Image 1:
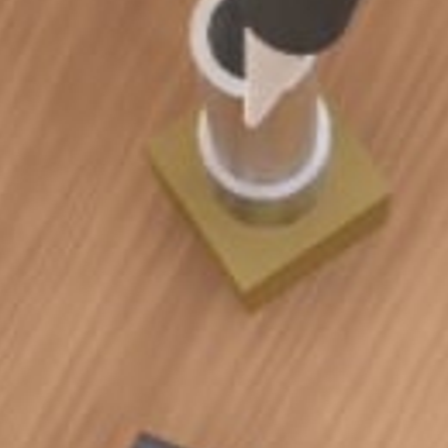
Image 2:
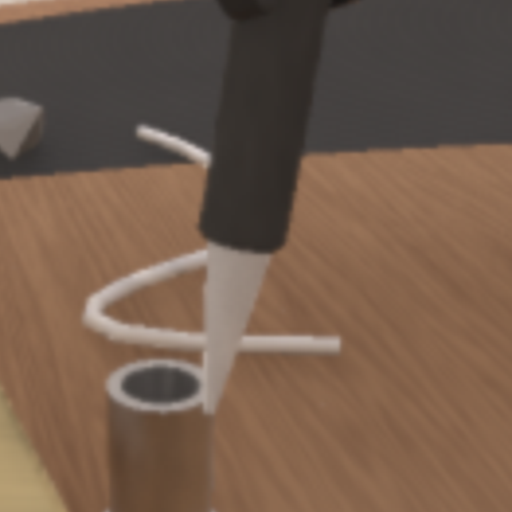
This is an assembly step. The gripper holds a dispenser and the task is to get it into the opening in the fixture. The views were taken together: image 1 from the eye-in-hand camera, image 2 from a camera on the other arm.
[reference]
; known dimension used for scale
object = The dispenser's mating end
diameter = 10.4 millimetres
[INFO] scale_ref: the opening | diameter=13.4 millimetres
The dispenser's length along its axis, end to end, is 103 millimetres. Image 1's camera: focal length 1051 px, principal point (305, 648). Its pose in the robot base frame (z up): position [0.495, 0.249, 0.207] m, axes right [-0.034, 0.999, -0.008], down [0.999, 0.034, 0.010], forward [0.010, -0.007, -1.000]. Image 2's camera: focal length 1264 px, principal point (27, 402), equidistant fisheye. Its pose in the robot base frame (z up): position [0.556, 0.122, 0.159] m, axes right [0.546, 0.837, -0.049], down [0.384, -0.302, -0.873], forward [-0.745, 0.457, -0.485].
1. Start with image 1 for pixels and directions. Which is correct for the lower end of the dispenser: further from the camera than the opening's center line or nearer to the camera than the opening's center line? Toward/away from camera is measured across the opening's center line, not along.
Nearer
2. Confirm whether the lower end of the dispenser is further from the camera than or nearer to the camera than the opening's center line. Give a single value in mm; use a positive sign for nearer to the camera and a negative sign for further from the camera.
12.1
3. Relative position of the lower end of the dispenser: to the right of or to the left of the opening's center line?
Left
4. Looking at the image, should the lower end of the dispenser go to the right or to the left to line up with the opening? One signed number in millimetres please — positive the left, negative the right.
-1.6
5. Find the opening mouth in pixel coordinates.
(254, 33)
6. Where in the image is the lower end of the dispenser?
(251, 119)
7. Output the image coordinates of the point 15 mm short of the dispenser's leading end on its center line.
(271, 61)
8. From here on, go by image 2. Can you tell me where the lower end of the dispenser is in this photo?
(208, 410)
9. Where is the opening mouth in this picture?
(160, 384)
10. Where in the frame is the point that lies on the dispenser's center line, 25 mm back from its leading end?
(237, 261)
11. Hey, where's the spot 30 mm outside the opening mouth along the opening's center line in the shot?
(160, 216)
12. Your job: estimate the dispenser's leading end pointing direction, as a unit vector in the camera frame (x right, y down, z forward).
[-0.13, 0.92, 0.36]
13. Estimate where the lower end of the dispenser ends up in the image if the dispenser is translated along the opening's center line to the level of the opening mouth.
(208, 413)
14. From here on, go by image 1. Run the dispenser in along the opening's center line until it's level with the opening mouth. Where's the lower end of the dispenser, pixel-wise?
(252, 120)
